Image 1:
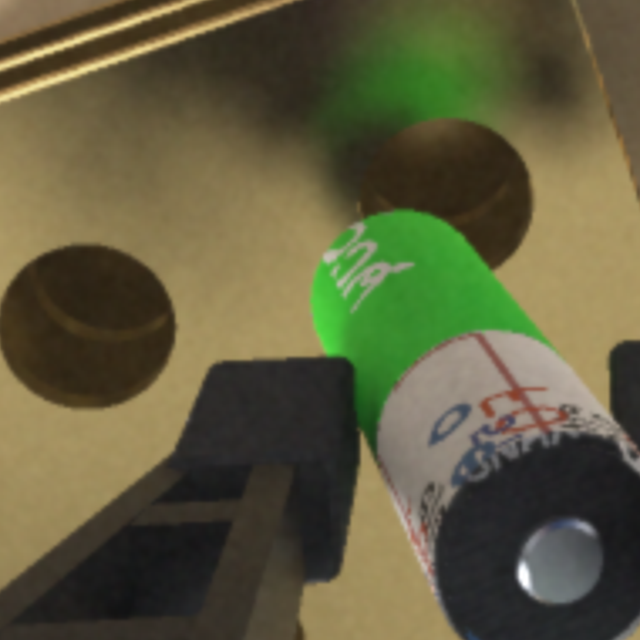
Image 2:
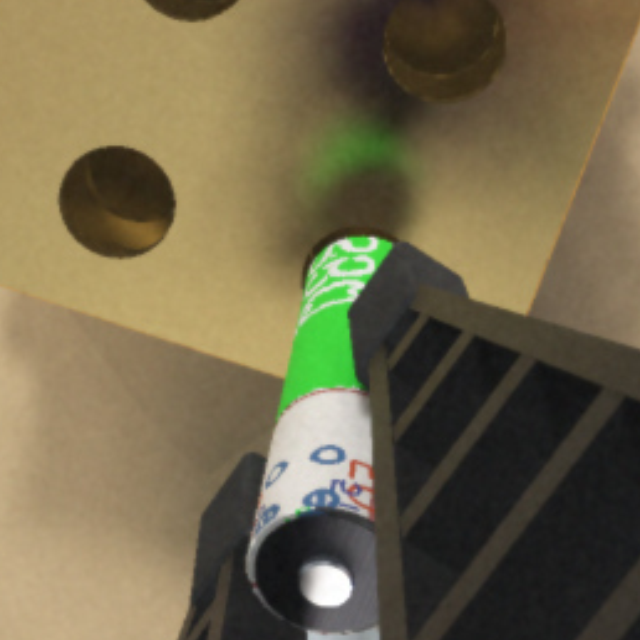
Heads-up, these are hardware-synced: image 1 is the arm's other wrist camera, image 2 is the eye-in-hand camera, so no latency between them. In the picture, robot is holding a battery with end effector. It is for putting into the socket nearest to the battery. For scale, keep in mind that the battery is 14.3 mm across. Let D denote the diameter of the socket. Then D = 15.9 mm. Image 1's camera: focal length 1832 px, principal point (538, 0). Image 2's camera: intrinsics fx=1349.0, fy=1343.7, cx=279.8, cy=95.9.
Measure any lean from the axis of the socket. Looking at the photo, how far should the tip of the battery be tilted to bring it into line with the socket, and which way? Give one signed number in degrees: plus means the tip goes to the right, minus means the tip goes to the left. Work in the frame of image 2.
-2.4°

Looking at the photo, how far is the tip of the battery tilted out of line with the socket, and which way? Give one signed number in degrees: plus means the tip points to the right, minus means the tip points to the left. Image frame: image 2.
2.4°

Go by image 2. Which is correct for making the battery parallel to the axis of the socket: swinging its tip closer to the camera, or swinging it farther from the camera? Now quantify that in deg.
Farther, 9.7°

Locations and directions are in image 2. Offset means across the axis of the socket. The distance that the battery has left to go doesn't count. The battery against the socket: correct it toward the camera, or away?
away

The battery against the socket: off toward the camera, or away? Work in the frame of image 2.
toward the camera
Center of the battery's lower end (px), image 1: (396, 294)
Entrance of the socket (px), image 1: (446, 202)
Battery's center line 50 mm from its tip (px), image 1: (558, 555)
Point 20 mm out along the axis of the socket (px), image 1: (458, 279)
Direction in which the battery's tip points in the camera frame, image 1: [-0.26, -0.14, 0.96]
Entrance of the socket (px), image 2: (360, 282)
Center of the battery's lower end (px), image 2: (365, 287)
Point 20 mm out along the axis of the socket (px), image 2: (357, 341)
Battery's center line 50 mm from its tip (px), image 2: (326, 575)
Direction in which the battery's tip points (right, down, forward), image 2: [0.13, -0.38, 0.92]
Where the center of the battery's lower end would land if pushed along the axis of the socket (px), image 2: (367, 244)
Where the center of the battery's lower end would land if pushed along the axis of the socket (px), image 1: (393, 230)

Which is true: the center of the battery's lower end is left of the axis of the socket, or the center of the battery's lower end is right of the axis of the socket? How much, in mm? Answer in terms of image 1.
Left, 5 mm

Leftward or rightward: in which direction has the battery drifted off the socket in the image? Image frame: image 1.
Leftward
